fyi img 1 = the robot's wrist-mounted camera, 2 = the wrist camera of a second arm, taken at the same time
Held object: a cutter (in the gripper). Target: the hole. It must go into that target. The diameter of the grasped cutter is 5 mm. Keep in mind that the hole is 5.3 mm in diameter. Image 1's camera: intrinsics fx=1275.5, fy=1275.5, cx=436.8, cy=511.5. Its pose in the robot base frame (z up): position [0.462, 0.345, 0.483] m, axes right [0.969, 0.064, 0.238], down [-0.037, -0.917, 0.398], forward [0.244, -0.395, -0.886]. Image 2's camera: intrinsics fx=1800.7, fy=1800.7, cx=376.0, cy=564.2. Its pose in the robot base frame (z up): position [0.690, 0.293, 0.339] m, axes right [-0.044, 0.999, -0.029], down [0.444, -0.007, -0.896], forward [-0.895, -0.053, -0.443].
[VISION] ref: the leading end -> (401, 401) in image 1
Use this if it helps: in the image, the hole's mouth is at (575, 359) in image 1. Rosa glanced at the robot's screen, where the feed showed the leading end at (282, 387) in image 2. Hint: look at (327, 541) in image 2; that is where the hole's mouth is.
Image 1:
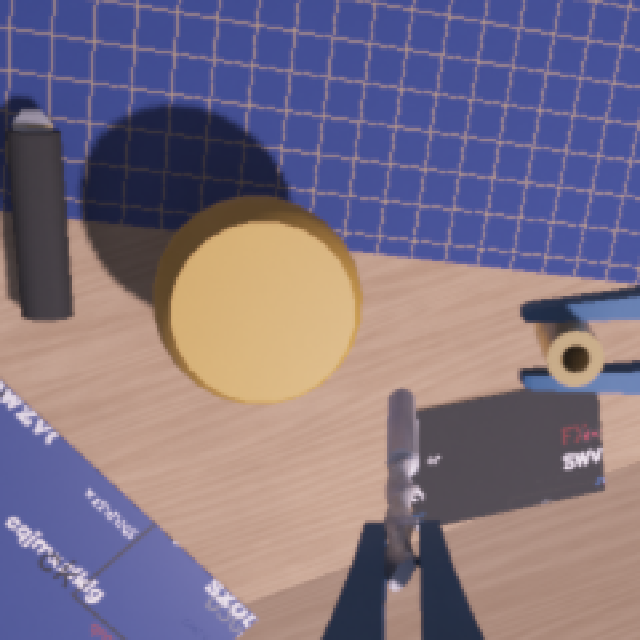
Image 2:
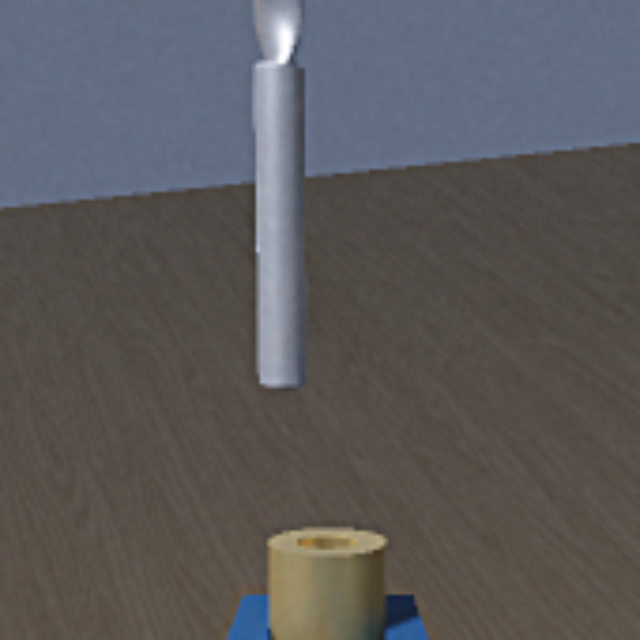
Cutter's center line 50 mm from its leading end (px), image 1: (402, 505)
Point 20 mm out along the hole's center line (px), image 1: (590, 390)
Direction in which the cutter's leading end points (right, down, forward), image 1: [-0.03, -0.38, 0.93]
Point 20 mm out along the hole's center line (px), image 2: (325, 316)
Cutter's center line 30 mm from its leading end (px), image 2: (279, 92)
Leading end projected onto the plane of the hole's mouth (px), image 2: (283, 472)
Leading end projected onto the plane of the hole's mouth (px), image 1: (401, 386)
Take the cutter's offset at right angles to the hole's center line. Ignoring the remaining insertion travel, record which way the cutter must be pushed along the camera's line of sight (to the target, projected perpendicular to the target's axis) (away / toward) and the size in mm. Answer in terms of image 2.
Toward, 32.3 mm
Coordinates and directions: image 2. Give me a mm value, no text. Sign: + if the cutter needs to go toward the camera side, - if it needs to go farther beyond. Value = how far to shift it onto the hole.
32.3
